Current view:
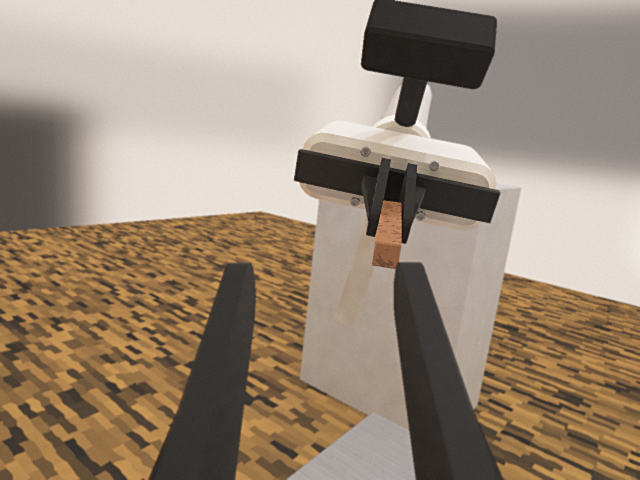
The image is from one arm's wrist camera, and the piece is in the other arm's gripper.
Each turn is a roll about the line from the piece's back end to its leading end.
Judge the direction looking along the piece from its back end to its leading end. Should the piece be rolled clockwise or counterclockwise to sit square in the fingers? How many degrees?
counterclockwise, 5°
